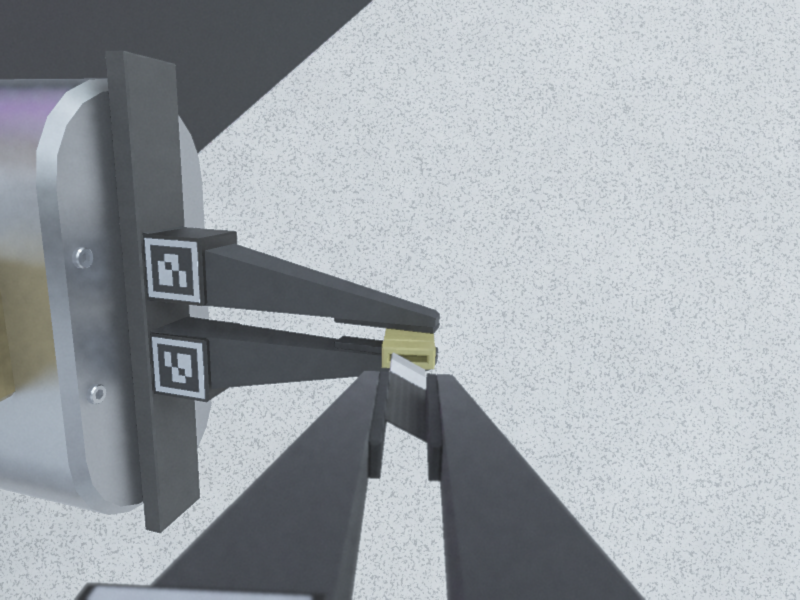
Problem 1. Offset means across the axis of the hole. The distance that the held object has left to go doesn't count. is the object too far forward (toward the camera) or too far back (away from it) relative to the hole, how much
too far forward, 2.9 mm
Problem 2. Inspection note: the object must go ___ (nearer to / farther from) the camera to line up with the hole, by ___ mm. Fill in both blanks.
Farther from, 2.9 mm
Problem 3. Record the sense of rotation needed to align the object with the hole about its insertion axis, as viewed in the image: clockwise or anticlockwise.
anticlockwise
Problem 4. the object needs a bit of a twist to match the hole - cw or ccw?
ccw
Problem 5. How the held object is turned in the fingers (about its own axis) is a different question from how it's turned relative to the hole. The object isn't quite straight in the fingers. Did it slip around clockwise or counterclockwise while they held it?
It slipped around clockwise, 28 degrees.
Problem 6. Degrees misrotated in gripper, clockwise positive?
+28°
